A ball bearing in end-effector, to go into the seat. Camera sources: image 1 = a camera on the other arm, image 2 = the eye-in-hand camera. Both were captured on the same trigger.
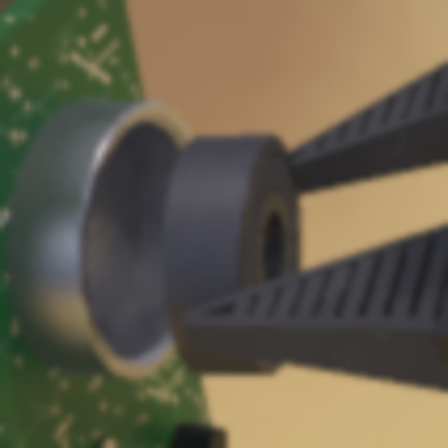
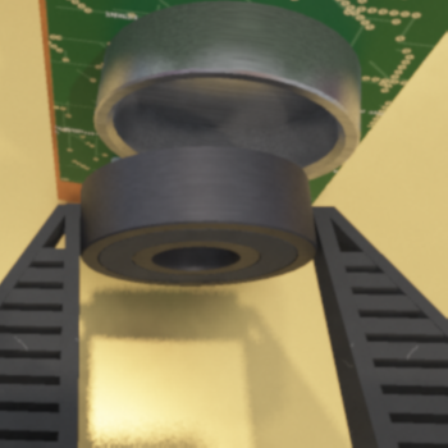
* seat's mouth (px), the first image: (149,241)
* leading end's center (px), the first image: (201,255)
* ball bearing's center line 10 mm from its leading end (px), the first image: (267,255)
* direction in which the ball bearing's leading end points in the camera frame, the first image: [-0.98, -0.06, 0.19]
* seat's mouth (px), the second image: (220,138)
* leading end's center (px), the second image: (191,191)
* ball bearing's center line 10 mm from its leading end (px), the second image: (195,252)
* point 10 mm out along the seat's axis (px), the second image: (215,193)
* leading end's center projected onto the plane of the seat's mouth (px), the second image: (197,133)
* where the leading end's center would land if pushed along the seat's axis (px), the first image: (137,250)
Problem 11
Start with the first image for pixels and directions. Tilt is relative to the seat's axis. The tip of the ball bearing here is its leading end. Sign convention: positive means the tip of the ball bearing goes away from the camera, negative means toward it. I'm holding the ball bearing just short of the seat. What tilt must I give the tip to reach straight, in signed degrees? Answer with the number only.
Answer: 8
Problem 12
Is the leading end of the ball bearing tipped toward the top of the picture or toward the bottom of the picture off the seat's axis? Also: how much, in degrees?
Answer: down, 4 degrees
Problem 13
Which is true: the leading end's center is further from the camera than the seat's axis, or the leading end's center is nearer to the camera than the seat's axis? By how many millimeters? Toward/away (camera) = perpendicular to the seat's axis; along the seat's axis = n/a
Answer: nearer, 4 mm
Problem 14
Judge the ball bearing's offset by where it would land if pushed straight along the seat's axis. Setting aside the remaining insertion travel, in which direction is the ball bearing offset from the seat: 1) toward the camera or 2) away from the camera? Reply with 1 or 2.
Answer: 1
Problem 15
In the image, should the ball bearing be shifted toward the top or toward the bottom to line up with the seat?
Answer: Toward the top
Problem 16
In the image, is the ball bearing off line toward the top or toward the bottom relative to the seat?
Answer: Toward the bottom
